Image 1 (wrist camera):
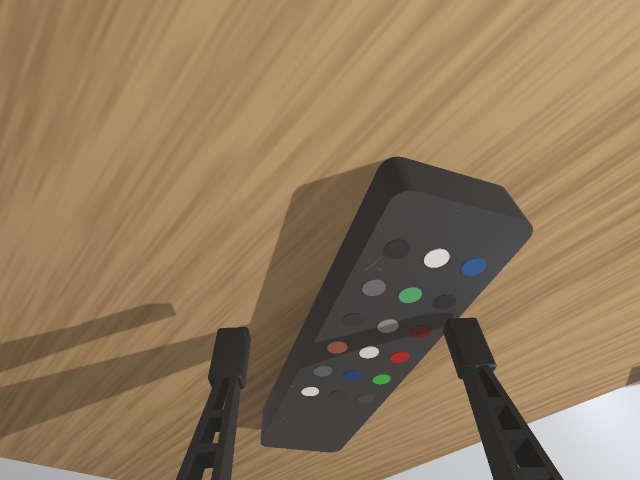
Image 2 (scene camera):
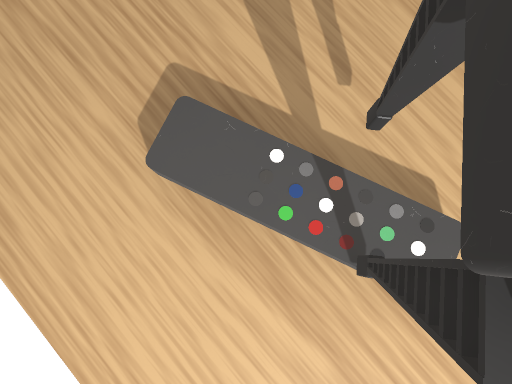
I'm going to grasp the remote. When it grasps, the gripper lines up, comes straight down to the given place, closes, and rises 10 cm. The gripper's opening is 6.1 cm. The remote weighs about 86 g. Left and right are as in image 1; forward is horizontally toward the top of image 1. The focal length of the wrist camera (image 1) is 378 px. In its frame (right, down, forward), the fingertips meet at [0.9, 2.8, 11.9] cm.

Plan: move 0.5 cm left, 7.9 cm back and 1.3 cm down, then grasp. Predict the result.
It's held firmly, and lifts cleanly.
